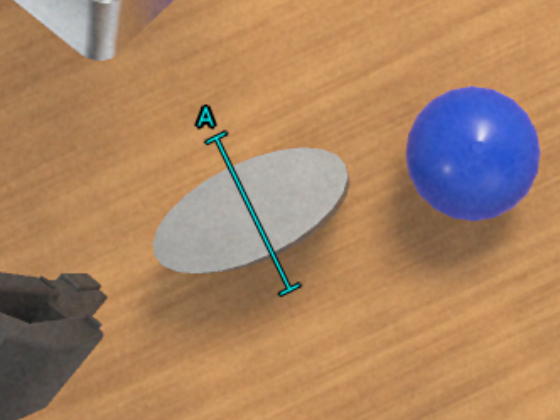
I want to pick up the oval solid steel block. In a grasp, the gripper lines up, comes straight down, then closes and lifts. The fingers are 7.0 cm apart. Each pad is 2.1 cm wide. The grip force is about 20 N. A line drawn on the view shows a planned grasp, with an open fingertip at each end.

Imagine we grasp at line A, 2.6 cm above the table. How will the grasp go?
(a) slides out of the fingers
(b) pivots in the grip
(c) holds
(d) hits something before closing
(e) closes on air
c
